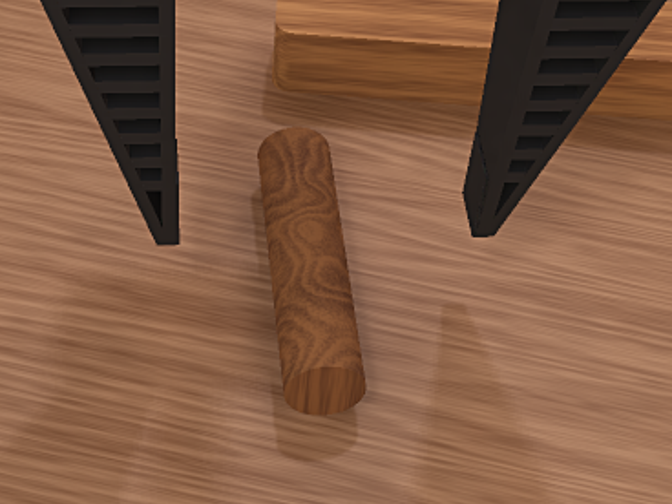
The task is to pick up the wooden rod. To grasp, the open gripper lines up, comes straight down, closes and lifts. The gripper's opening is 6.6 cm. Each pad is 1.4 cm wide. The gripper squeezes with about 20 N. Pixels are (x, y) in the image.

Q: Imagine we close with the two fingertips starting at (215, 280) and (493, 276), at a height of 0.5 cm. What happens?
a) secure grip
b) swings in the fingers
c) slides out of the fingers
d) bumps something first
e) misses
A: a
